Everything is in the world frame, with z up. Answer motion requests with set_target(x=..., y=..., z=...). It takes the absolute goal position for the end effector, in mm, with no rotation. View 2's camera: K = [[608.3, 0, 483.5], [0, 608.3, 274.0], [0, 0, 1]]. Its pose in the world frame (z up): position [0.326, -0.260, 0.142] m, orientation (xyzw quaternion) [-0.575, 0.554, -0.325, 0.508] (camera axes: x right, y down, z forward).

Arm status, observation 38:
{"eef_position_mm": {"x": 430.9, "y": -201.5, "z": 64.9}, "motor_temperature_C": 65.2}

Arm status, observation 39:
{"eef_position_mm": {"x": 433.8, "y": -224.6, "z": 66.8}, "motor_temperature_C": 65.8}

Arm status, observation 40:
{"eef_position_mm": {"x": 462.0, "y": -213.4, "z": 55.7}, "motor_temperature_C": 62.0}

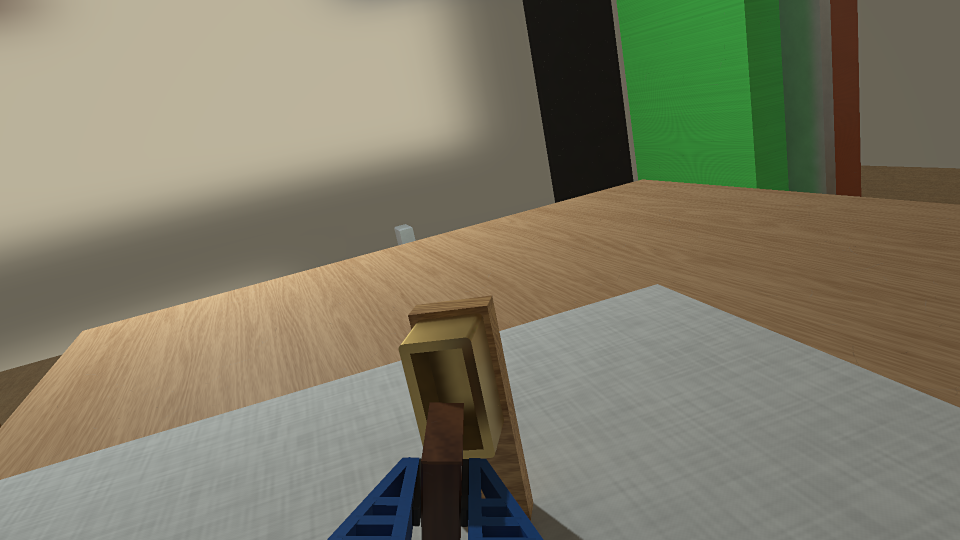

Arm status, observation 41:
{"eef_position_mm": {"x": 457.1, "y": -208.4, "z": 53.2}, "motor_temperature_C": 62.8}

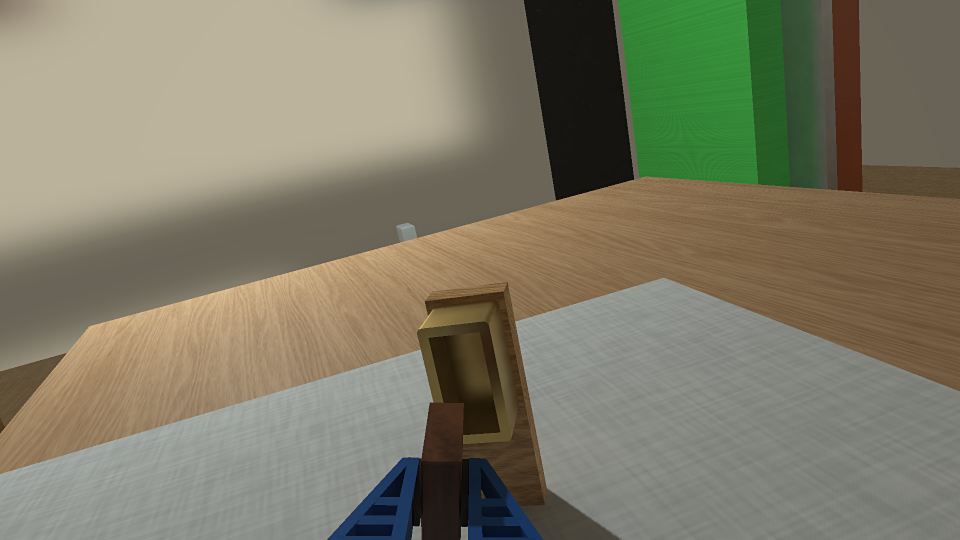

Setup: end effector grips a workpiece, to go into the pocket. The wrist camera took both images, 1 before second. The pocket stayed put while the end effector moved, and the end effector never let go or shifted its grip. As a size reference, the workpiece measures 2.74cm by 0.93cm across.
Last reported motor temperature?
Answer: 62.8 C
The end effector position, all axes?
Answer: {"x": 457.1, "y": -208.4, "z": 53.2}
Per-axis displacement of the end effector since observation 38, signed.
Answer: {"x": 26.2, "y": -6.9, "z": -11.7}
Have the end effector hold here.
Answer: set_target(x=457.1, y=-208.4, z=53.2)
